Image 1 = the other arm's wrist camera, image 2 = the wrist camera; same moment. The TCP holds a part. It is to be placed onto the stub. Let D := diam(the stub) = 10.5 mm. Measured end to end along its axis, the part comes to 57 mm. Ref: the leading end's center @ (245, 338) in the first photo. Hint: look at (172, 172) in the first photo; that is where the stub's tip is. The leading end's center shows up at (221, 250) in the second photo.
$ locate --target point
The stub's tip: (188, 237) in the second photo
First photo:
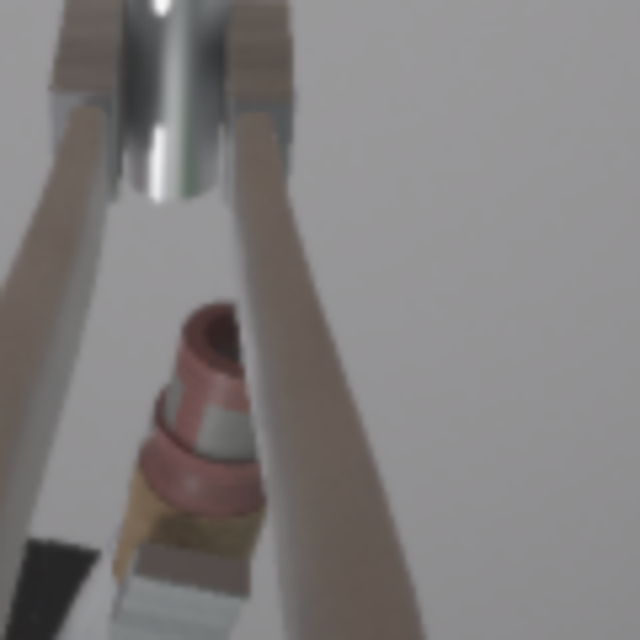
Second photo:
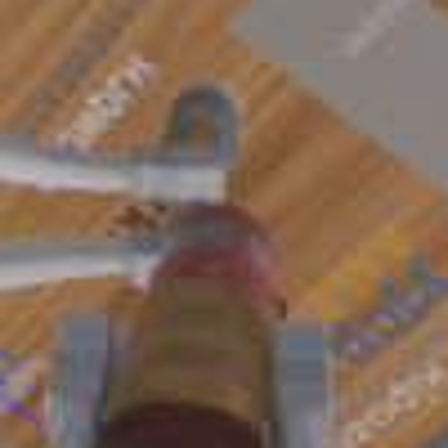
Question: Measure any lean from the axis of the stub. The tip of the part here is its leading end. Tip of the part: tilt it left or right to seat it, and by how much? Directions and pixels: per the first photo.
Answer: Left by 9°
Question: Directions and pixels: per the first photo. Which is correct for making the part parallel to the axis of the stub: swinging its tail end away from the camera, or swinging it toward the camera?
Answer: Away
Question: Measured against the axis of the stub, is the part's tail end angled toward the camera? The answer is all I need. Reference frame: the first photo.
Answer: Yes
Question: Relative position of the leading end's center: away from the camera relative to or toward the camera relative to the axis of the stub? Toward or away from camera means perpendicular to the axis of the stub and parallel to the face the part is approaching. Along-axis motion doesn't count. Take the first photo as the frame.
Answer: Away
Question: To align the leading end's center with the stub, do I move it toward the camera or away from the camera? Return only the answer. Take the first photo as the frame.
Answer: Toward
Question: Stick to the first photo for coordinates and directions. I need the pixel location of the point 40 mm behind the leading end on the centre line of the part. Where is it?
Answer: (187, 540)
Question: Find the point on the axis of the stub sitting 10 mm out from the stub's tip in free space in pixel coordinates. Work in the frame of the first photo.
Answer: (169, 241)
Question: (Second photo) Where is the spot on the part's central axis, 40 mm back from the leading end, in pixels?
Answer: (188, 412)
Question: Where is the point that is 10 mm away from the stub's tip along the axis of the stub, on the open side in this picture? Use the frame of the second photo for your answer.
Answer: (186, 258)
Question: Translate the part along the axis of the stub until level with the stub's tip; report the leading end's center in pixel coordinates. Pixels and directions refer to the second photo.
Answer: (223, 188)
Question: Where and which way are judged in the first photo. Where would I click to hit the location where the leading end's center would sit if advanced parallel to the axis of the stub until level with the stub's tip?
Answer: (260, 146)
